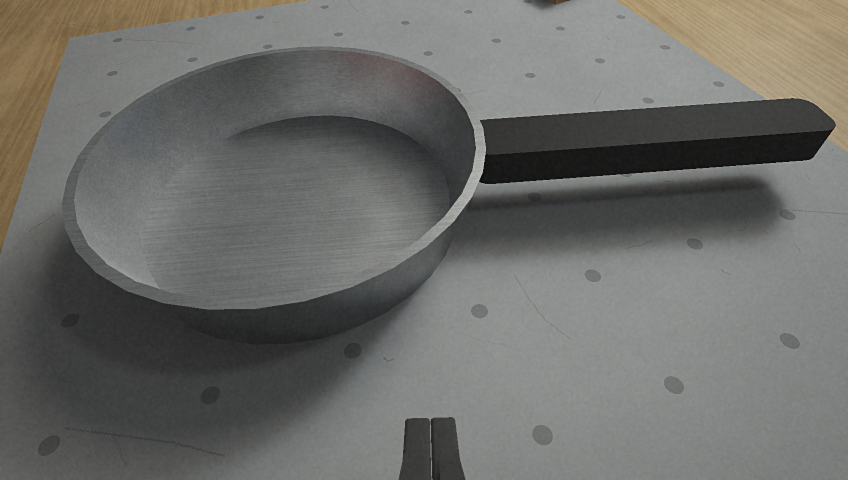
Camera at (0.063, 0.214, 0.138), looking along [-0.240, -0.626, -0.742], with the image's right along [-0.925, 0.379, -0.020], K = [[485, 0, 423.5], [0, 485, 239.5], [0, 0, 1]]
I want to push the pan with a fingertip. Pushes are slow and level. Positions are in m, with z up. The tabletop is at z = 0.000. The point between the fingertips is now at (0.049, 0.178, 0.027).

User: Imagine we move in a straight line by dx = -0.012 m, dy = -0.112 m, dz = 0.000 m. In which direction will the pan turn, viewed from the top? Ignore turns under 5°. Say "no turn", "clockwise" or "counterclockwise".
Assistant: counterclockwise
